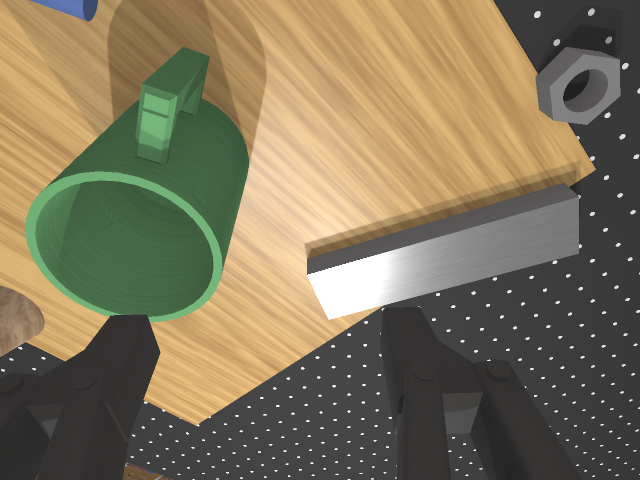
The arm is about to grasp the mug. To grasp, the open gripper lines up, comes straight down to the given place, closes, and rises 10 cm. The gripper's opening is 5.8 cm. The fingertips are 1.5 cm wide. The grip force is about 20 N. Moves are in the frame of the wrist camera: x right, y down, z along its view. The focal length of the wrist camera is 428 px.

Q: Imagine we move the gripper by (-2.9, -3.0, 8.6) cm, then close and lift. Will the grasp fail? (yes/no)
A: no

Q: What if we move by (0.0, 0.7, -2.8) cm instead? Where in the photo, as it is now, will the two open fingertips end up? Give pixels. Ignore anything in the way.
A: (98, 400) and (402, 392)

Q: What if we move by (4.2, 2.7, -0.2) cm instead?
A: (319, 443) and (549, 436)

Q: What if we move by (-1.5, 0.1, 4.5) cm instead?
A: (160, 310) and (322, 306)

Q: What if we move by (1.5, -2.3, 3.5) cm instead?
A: (237, 244) and (410, 240)

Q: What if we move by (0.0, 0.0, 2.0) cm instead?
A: (179, 320) and (372, 315)

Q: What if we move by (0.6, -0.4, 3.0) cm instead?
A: (208, 302) and (386, 297)

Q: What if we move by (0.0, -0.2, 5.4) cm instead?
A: (208, 298) and (361, 293)

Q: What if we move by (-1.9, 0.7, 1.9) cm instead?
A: (115, 343) and (308, 338)
